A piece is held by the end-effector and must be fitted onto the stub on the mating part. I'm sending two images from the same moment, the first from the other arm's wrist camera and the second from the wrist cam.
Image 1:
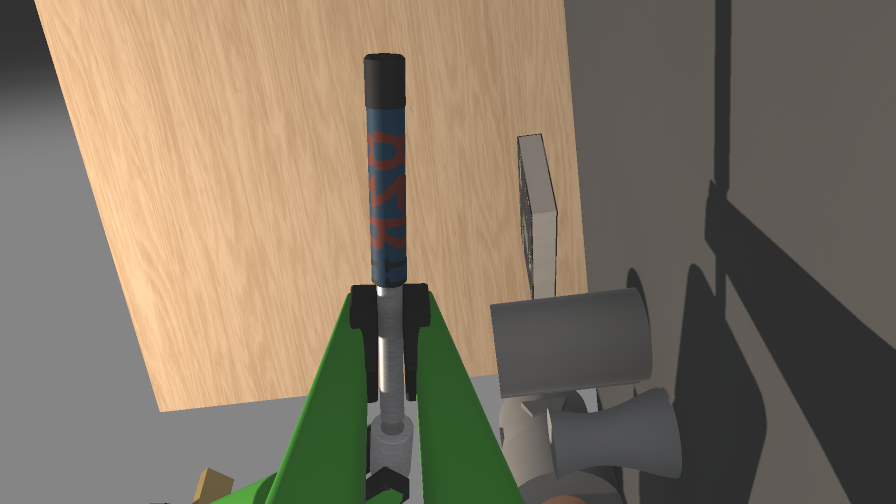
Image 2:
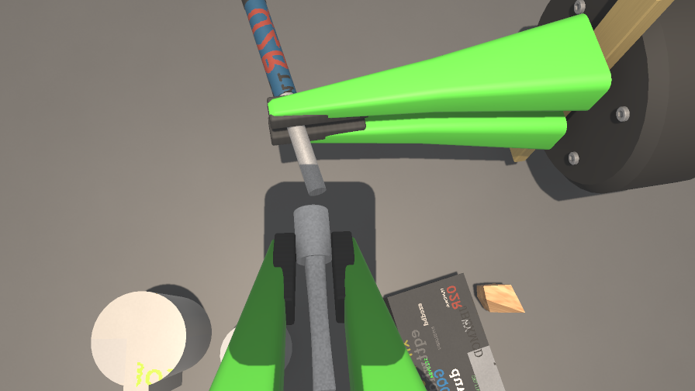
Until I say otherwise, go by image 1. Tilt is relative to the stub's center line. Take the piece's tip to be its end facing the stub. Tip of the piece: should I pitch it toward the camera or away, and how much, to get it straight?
Away, 13°
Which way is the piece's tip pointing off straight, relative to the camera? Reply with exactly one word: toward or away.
toward
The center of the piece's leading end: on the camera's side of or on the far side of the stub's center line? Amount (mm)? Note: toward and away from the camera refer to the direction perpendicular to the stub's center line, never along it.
far side, 4.1 mm
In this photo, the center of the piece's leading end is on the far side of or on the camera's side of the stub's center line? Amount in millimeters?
far side, 4.1 mm
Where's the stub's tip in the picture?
[392, 416]
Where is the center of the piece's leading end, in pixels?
[392, 426]
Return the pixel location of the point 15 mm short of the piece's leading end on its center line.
[390, 464]
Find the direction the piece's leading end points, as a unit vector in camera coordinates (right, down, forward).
[0.08, -0.82, -0.57]
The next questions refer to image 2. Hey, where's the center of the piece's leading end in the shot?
[310, 211]
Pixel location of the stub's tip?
[317, 191]
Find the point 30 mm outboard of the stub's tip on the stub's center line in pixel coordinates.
[346, 278]
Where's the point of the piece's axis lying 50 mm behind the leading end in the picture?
[322, 371]
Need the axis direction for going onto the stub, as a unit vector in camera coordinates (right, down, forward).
[-0.31, -0.90, 0.31]
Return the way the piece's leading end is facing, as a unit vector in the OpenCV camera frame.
[-0.09, -0.91, 0.39]
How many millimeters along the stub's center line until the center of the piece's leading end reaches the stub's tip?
5.8 mm
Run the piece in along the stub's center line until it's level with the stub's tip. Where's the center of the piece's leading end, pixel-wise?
[305, 195]
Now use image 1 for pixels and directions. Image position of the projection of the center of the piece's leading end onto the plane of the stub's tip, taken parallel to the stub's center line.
[392, 407]
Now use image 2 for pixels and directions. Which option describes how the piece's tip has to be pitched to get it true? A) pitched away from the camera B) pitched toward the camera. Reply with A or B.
B
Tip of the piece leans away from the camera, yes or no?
Yes
